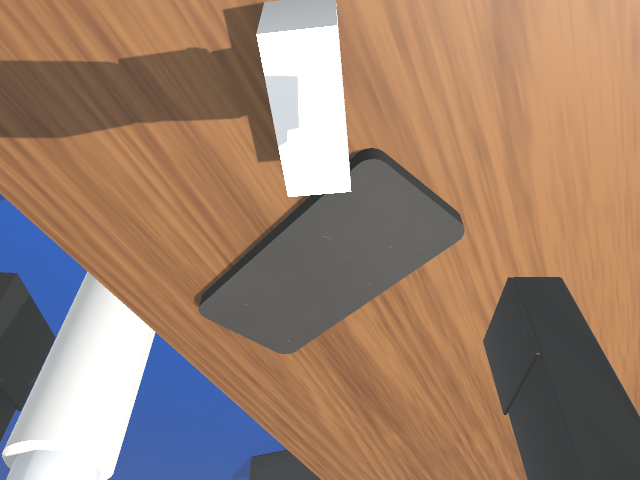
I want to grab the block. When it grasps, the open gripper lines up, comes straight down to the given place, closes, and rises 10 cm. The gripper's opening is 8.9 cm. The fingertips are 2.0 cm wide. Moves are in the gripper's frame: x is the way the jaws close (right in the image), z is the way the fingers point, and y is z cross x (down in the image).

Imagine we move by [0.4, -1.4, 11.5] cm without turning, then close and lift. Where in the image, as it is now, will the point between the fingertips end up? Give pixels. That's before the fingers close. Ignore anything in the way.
[303, 20]

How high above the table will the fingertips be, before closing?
1.9 cm

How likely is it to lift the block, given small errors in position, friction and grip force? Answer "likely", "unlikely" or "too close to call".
likely
